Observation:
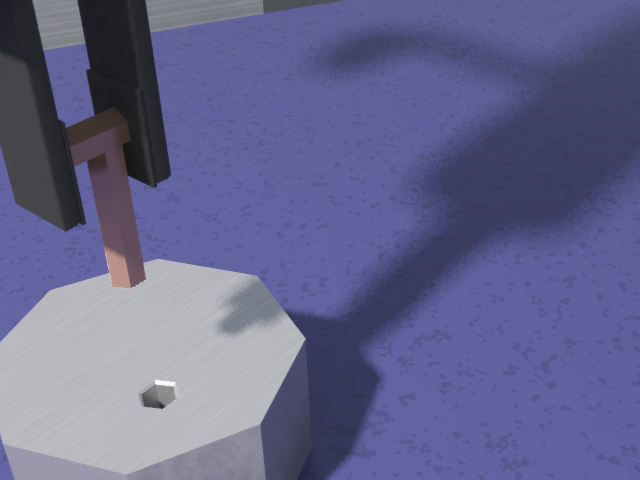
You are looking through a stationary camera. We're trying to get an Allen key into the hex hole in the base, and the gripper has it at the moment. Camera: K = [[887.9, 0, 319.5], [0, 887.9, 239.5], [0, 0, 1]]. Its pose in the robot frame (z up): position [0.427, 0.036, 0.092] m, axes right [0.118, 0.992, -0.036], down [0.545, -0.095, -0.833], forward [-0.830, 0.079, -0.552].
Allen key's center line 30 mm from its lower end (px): [105, 158]
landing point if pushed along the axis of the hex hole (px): [149, 390]
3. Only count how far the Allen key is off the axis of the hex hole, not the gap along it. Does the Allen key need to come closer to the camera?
Yes.
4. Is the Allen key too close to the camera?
No.
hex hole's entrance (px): [158, 394]
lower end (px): [128, 279]
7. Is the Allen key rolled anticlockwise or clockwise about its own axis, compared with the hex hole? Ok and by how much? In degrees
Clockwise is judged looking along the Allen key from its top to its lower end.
0 deg
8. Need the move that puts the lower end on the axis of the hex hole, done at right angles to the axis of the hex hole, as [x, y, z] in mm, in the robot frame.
[1.6, 2.2, 0.0]
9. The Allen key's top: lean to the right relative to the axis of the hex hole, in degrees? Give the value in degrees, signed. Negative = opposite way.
0
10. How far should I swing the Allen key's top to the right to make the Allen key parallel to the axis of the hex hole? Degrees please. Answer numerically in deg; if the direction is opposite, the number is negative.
0
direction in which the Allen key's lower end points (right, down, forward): [0.04, 0.83, 0.55]
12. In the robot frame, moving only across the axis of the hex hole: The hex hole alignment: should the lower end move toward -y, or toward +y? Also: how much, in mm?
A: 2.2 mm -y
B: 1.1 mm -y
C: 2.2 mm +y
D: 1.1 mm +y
C
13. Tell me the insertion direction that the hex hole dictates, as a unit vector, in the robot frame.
[0.00, 0.00, -1.00]
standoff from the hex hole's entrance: 32.9 mm
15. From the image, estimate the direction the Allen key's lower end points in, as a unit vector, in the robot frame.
[0.00, 0.00, -1.00]
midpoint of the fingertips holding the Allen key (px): [95, 192]
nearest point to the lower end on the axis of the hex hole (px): [138, 282]
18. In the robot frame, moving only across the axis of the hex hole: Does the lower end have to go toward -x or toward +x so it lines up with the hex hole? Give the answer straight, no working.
+x
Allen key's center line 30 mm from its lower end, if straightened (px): [105, 158]
